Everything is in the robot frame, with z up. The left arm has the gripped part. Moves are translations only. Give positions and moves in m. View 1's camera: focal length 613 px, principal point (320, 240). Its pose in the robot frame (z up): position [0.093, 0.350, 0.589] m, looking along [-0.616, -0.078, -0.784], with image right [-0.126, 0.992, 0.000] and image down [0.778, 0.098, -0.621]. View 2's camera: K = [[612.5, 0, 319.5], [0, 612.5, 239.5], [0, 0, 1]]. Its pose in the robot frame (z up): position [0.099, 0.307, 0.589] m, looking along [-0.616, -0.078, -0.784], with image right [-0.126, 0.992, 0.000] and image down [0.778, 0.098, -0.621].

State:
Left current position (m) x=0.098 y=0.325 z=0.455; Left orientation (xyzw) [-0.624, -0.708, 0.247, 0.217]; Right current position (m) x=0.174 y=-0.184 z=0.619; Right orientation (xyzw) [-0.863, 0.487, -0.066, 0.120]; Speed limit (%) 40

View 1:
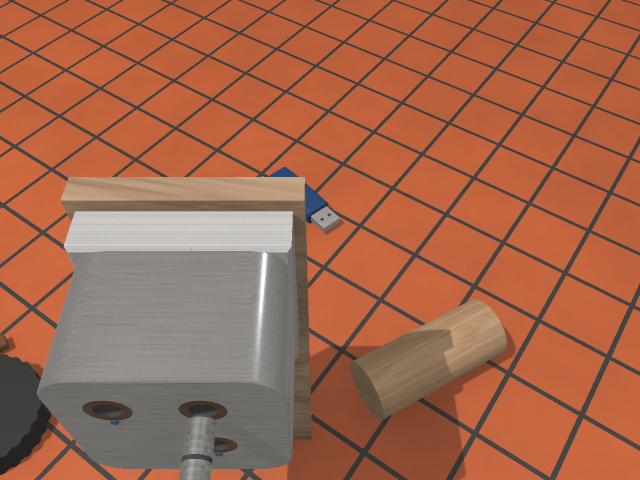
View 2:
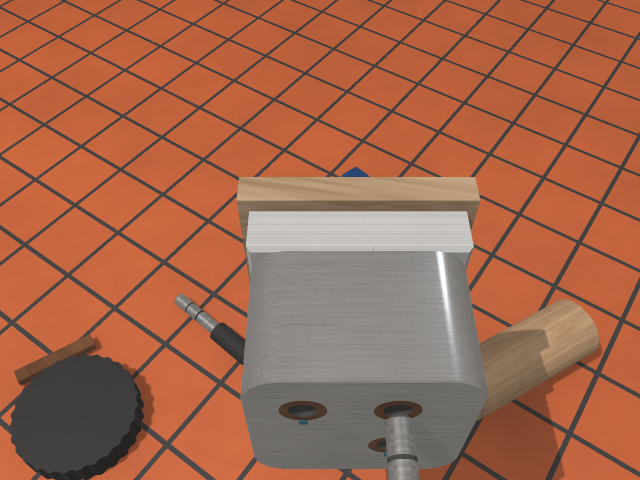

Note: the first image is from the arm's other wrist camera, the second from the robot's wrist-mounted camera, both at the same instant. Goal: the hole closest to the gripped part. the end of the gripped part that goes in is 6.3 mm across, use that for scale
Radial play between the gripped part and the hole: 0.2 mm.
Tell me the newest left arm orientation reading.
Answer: [-0.624, -0.708, 0.247, 0.217]
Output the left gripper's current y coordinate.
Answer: 0.325
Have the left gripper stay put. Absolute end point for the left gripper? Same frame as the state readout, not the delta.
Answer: x=0.098 y=0.325 z=0.455
